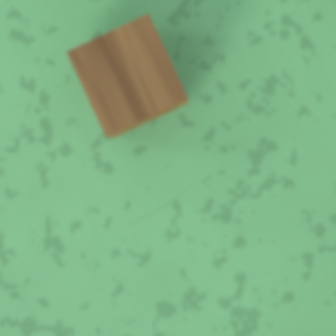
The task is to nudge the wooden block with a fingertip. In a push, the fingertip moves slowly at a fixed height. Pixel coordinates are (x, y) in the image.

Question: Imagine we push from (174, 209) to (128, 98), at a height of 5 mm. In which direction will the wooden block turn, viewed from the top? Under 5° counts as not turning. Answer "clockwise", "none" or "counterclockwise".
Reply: clockwise
